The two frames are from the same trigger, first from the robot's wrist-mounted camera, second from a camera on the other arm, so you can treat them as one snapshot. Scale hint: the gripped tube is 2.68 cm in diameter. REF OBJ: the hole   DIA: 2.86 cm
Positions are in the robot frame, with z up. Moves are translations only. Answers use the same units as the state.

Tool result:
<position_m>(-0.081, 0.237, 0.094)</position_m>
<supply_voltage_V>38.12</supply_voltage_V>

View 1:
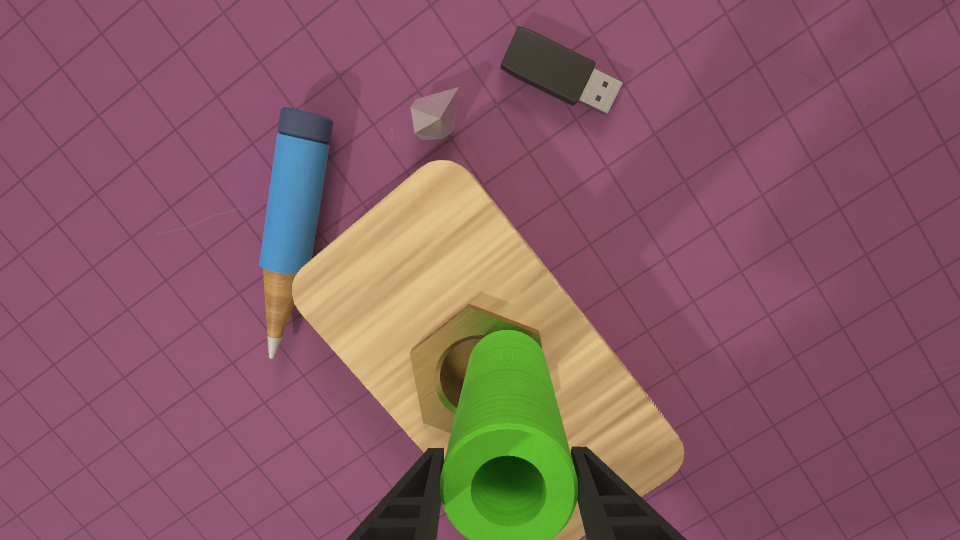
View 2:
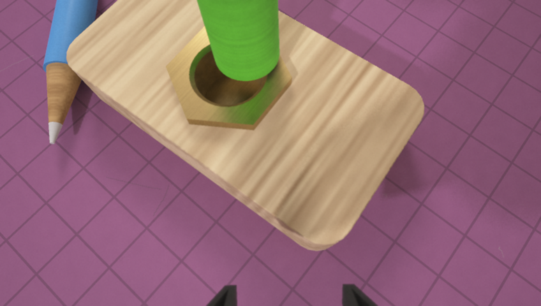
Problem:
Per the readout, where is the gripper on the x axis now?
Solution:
-0.081 m
